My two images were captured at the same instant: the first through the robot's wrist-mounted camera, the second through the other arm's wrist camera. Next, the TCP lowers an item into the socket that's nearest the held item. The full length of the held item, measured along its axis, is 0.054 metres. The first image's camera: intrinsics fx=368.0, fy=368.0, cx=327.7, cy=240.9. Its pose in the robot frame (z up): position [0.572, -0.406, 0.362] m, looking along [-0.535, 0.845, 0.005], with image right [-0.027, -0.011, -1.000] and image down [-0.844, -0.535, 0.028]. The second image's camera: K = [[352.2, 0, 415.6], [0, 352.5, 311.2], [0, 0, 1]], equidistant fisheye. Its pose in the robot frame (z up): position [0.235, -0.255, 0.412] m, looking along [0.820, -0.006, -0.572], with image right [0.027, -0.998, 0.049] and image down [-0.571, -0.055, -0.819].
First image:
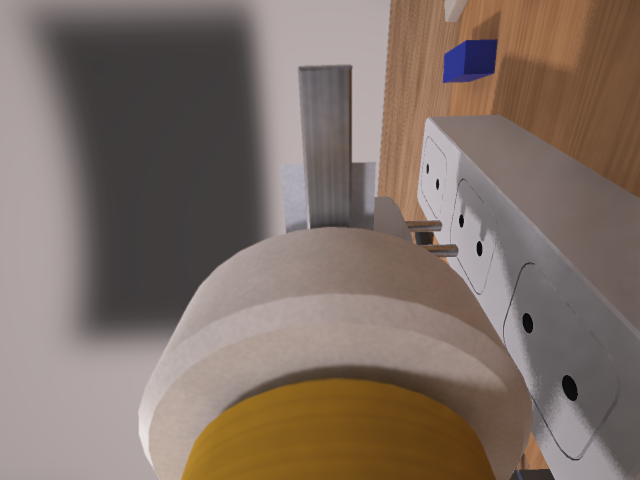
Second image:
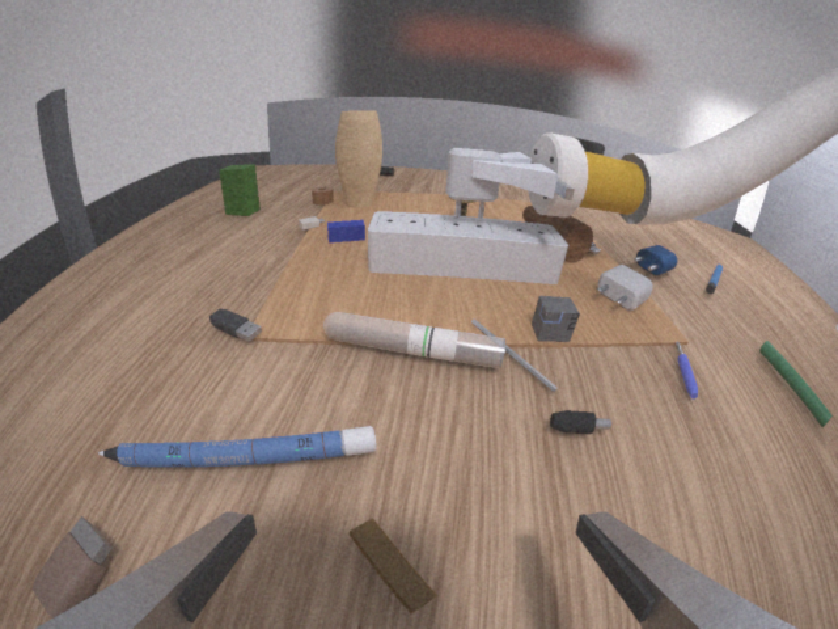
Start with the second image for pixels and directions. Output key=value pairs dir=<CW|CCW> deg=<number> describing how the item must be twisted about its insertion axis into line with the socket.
dir=CW deg=4
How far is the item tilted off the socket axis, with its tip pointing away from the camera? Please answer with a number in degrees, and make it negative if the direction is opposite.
0
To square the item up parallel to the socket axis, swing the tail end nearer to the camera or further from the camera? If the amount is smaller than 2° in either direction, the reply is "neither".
neither
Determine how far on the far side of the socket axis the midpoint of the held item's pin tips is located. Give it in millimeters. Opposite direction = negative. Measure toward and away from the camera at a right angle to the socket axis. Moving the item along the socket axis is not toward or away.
-1
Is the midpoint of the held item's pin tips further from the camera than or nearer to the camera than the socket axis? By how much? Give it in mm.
Nearer, 1 mm
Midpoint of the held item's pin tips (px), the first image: [448, 237]
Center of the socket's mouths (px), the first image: [469, 234]
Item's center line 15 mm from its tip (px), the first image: [406, 238]
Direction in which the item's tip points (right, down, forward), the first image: [1.00, -0.03, -0.01]
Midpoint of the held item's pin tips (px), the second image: [468, 217]
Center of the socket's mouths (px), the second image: [467, 225]
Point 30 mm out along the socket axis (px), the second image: [471, 190]
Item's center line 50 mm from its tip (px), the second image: [475, 156]
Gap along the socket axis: 8 mm
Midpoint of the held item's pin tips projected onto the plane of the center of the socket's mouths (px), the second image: [467, 226]
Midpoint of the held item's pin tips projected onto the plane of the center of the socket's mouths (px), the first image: [469, 236]
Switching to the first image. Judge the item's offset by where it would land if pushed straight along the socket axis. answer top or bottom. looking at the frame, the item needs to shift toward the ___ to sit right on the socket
top
